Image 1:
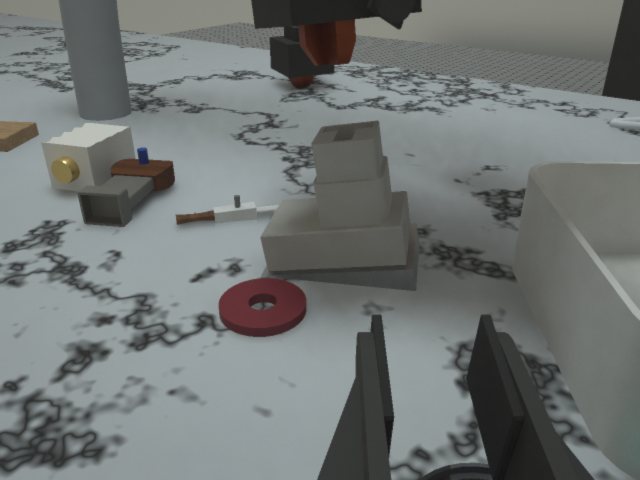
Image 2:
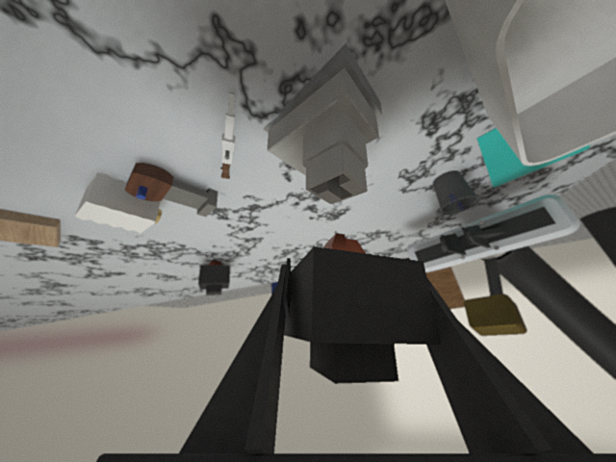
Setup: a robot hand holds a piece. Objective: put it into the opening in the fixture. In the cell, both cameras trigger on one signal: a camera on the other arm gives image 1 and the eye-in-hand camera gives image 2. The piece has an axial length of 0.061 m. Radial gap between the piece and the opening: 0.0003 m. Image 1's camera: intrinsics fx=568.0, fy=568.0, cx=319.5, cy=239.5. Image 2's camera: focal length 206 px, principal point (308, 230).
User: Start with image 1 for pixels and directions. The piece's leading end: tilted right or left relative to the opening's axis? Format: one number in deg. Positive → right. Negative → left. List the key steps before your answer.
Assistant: Leading end at (336, 63)
20 mm back along its center line: (332, 11)
If it were straight, that would be at (329, 11)
The difference has a component of 3.0 px right
At about 2.53 px/mm, that's 3.0 / 2.53 = 1.2 mm
Its back end leans asin(1.2 / 20) = 3° that way, so its leading end points left
So: -3
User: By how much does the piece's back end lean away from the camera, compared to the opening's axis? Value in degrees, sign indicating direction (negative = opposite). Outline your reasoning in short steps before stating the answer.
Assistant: If it were straight, the piece would be seen about 81° from end-on
It's seen about 86° from end-on
Its back end leans 86 - 81 = 5° away from the camera, so its leading end points towards the camera
So: +5
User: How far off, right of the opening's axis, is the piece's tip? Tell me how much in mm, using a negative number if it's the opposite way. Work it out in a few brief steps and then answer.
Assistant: Leading end at (336, 63), opening at (346, 132)
Gap along the axis ≈ 29.8 mm
Pushed straight in, it lands at (346, 133)
Its miss has a component of 0.5 px right
Scale that way ≈ 2.3 px/mm
Offset = 0.5 / 2.3 = 0.2 mm
So: +0.2
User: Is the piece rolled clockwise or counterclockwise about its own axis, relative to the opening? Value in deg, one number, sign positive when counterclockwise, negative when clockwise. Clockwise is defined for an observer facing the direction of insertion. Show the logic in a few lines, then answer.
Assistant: Across its leading end, its midline runs from (320, 65) to (352, 61)
Matched to the opening, that would run from (319, 65) to (354, 62)
So it's rolled about 33° counterclockwise
So: +33
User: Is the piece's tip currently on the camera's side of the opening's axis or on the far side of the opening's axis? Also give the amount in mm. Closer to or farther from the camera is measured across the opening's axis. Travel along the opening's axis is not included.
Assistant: 2.8 mm to the camera's side
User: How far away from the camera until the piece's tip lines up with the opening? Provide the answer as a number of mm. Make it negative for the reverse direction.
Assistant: +2.8
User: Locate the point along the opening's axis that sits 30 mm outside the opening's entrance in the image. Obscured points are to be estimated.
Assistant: (336, 62)
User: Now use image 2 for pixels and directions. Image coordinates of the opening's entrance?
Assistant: (336, 190)
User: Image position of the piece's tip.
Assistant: (343, 239)
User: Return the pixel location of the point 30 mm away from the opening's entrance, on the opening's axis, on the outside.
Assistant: (339, 239)
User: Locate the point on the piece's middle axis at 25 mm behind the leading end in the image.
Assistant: (345, 286)
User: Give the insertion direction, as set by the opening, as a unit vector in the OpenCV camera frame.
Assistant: [0.00, -0.94, 0.33]
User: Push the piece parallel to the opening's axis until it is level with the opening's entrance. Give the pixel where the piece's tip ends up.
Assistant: (340, 191)
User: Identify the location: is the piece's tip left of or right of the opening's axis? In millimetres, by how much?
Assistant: 2.0 mm right
